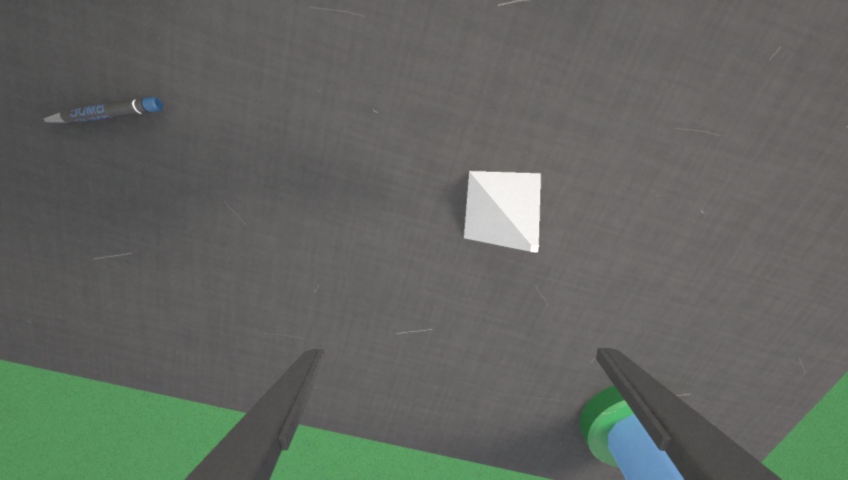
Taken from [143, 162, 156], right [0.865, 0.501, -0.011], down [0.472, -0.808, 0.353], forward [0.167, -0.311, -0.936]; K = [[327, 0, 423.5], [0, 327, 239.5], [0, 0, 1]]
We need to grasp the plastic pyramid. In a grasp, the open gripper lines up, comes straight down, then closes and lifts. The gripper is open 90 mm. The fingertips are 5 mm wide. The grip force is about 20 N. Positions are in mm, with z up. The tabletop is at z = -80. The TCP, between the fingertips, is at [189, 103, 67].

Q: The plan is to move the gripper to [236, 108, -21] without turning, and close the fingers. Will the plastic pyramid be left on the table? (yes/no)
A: yes

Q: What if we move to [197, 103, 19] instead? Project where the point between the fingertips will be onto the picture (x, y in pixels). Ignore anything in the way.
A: [464, 290]
